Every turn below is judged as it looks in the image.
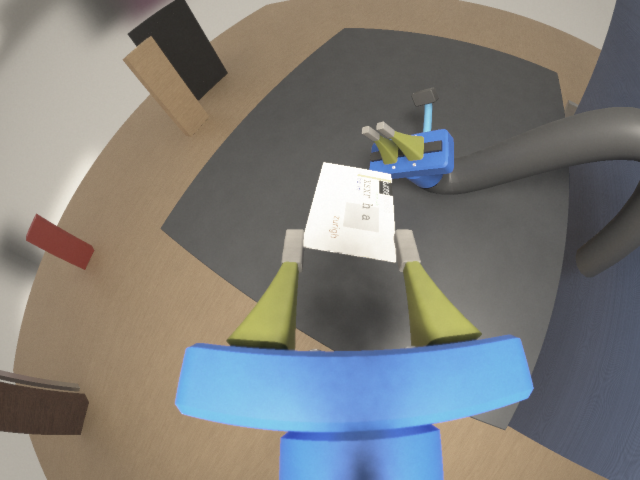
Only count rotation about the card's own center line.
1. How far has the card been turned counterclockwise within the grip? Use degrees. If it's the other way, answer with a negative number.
-6
